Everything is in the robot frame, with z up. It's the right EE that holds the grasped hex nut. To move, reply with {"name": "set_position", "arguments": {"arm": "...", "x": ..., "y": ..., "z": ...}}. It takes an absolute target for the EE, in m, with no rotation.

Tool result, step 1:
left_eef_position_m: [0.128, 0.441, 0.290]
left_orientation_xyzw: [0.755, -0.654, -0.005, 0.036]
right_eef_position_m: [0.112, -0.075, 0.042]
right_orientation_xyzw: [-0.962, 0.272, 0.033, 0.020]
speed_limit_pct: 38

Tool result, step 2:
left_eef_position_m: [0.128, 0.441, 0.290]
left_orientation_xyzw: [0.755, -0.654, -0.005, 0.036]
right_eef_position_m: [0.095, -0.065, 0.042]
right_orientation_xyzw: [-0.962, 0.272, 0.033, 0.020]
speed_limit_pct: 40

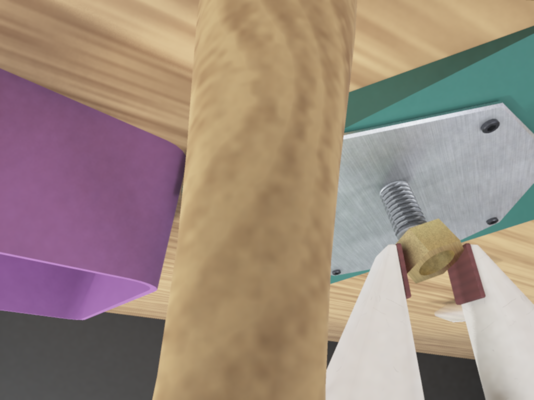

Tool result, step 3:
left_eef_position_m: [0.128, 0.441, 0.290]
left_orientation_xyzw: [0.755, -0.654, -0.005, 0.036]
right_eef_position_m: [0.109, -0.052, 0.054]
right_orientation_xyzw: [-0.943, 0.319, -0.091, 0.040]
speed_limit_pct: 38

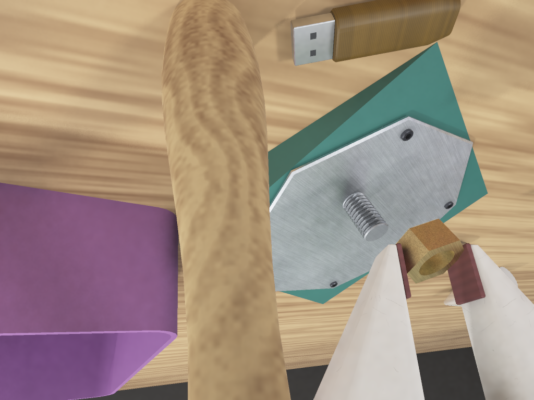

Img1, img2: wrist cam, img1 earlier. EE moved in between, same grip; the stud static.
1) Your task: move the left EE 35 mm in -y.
{"name": "set_position", "arguments": {"arm": "left", "x": 0.128, "y": 0.406, "z": 0.290}}
